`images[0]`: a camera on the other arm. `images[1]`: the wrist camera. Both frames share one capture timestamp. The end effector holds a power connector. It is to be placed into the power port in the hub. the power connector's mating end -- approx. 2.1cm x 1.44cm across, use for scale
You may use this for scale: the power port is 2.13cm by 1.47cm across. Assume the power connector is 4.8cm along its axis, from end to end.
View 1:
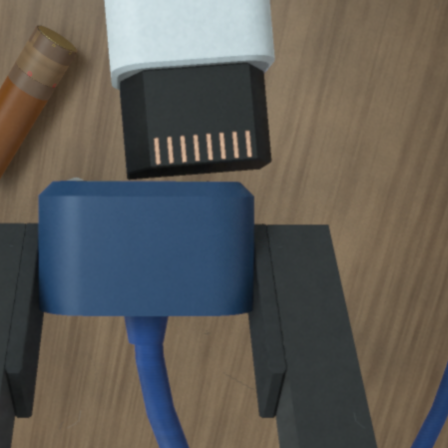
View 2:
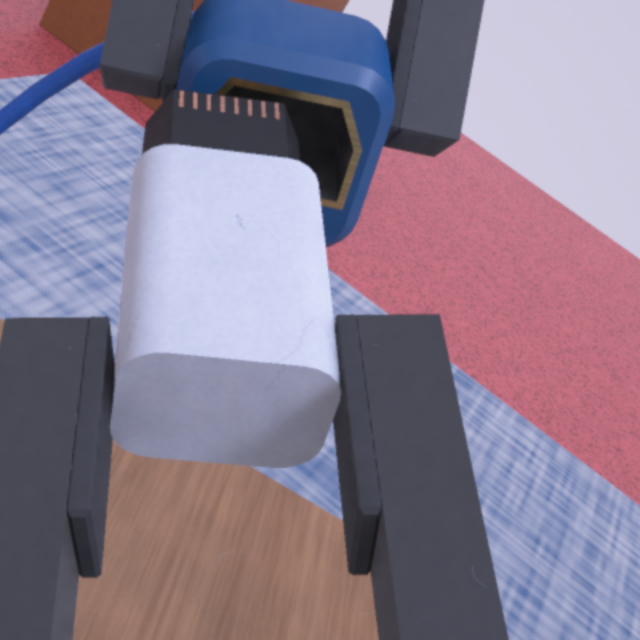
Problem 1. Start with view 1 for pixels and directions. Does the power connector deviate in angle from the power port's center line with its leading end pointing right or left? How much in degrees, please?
Right, 5 degrees
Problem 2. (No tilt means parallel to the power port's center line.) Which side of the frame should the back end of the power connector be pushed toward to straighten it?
Right
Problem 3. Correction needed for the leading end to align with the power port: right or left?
Left
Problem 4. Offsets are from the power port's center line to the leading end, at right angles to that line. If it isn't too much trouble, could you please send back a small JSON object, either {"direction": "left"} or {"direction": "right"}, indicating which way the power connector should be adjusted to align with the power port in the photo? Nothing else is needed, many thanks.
{"direction": "left"}
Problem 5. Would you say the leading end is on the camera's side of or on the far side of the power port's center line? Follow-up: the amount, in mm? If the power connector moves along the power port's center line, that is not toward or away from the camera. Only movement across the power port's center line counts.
0 mm
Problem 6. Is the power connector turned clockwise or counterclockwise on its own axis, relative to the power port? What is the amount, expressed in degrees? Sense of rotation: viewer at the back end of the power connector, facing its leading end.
Counterclockwise, 2 degrees
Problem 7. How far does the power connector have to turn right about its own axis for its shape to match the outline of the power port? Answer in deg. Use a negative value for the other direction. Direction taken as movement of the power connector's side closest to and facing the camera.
-2
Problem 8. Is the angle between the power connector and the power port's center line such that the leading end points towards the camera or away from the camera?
Towards
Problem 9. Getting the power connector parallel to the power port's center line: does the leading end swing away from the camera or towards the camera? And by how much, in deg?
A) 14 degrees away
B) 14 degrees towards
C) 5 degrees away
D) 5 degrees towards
C
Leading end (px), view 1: [199, 169]
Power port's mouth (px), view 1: [146, 181]
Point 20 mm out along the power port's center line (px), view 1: [147, 42]
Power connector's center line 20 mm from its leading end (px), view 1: [187, 33]
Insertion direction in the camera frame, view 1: [0.00, 1.00, 0.07]
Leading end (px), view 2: [221, 139]
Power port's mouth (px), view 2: [276, 143]
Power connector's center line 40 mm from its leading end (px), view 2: [223, 356]
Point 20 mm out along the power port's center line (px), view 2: [271, 226]
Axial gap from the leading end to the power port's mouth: 2 mm
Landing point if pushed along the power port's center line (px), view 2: [221, 133]
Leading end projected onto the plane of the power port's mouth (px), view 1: [199, 182]
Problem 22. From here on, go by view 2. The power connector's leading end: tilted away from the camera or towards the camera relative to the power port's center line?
Towards
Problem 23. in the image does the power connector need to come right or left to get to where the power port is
right
